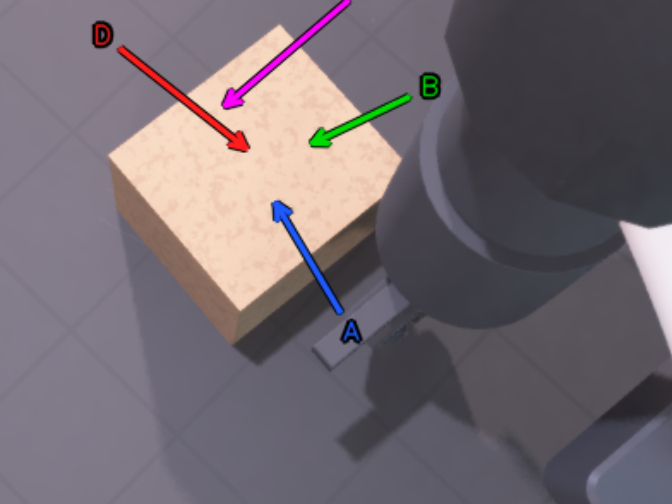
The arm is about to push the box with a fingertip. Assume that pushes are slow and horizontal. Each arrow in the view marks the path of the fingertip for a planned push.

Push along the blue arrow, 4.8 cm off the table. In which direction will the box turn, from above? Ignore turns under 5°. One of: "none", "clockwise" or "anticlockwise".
none
